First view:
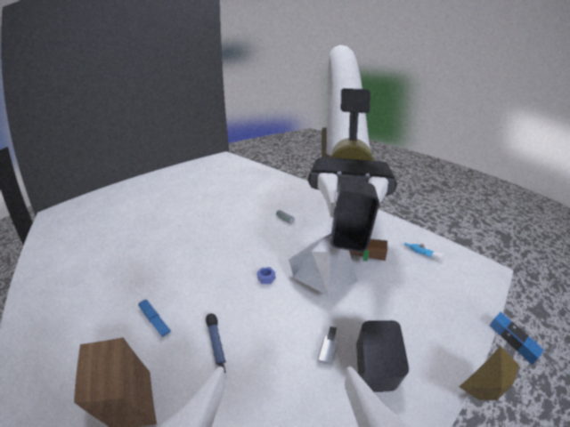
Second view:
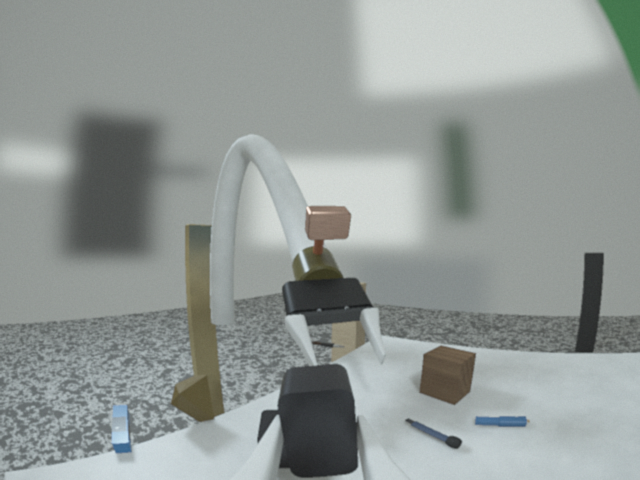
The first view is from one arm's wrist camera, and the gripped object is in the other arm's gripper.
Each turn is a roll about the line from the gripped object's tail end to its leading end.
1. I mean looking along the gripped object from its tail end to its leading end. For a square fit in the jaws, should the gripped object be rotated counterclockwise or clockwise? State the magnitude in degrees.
Clockwise, 5 degrees
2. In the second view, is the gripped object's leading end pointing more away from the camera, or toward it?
Away
